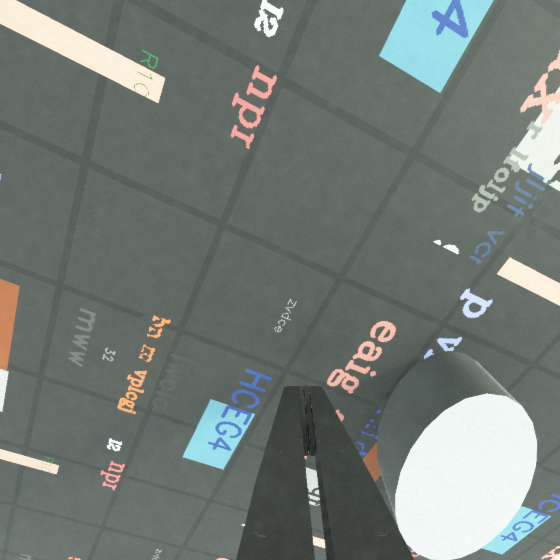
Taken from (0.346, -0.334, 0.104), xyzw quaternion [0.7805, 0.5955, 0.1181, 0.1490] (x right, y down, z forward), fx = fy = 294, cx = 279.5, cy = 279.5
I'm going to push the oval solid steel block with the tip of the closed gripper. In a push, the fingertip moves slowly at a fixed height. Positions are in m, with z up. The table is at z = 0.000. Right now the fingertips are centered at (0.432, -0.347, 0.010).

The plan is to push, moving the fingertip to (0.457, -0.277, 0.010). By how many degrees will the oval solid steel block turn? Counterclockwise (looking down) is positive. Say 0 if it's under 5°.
-36

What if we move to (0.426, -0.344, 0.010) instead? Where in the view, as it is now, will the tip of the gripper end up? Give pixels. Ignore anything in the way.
(305, 378)

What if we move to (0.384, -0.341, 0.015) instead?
(287, 289)

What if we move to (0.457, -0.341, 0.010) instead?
(328, 431)

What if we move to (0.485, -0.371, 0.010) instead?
(279, 485)

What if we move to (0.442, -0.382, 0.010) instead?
(228, 426)

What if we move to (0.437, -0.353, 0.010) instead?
(290, 404)

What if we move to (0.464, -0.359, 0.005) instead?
(293, 440)
